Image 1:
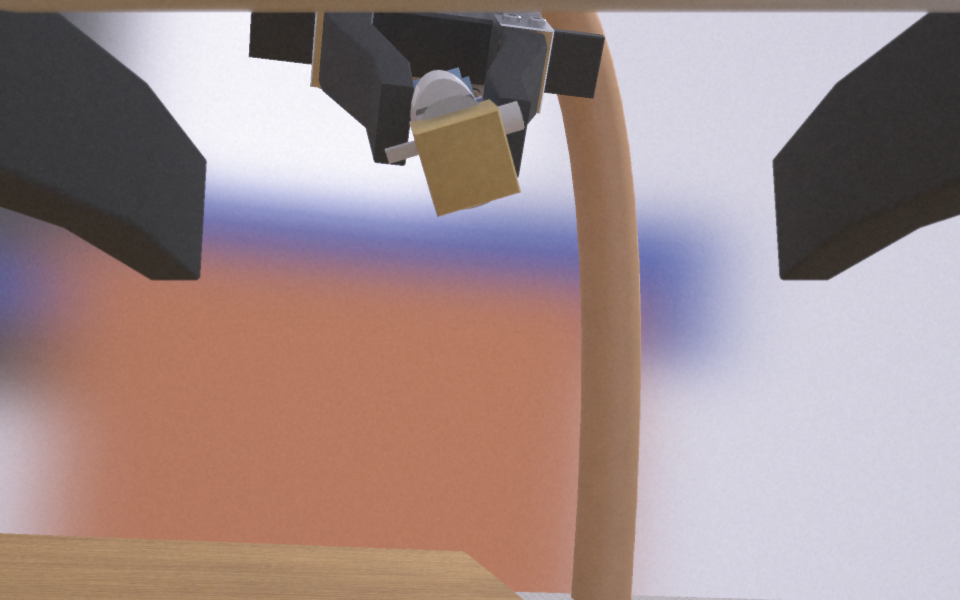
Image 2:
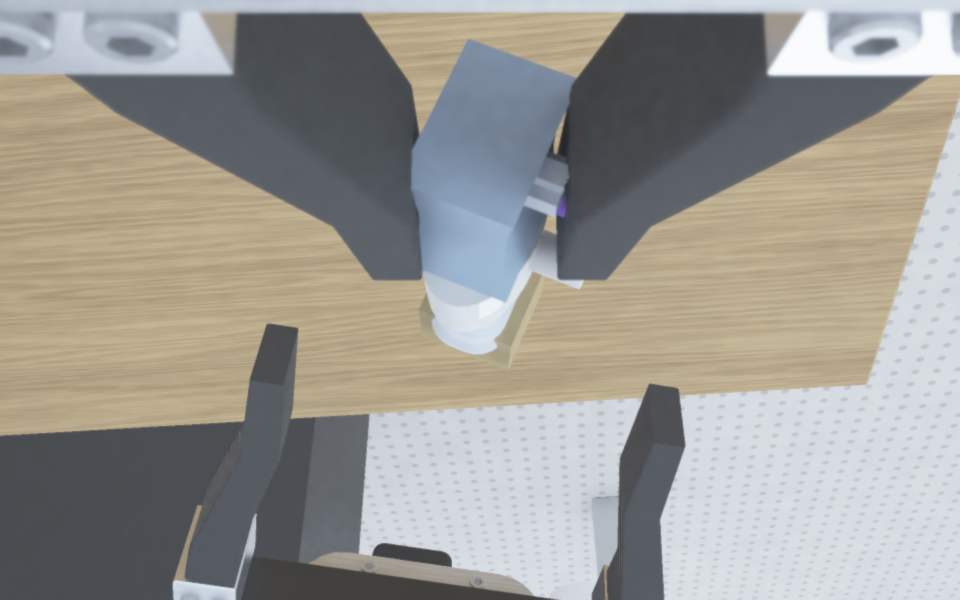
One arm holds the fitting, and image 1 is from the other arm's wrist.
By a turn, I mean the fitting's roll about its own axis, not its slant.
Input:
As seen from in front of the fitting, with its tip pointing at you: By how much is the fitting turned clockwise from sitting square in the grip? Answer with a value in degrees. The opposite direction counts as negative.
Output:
-23

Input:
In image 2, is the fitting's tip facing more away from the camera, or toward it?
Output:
Away
